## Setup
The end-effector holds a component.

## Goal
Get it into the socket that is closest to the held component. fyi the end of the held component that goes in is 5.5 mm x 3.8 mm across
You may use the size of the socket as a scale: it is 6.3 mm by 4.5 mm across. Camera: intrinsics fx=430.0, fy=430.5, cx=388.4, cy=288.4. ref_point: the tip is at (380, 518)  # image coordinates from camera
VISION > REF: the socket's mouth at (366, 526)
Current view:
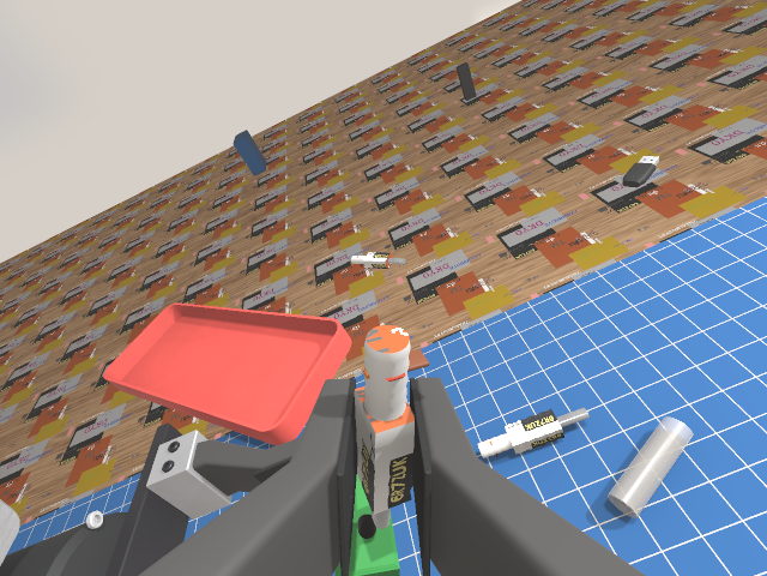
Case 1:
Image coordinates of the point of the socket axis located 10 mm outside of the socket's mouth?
(365, 504)

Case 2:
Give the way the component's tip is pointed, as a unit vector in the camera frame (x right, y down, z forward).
[-0.03, 0.83, 0.55]

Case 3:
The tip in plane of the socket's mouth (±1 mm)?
No

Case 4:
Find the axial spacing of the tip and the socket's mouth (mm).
5.3 mm

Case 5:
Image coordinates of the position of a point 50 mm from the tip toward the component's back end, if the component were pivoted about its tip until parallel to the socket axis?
(376, 370)

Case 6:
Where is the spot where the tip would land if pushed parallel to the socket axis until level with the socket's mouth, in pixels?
(380, 529)

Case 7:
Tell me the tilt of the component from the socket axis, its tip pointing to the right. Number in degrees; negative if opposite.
-2

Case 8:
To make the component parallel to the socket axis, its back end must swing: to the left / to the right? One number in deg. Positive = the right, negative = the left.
-2

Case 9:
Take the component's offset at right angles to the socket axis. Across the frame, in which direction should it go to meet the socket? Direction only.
left

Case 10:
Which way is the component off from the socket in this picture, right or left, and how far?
Right, 3.5 mm

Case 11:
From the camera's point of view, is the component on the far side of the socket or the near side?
The near side

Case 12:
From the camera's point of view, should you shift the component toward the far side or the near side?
The far side

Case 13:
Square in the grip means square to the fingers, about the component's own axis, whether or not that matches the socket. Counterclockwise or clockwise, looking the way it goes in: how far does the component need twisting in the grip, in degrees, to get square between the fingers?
clockwise, 21 degrees

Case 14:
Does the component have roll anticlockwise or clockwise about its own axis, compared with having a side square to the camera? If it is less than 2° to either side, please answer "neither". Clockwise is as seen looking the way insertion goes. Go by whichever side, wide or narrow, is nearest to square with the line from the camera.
Anticlockwise

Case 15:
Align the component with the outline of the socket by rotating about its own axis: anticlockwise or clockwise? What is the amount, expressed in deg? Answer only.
Clockwise, 14°

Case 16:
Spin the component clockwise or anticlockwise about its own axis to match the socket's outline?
Clockwise
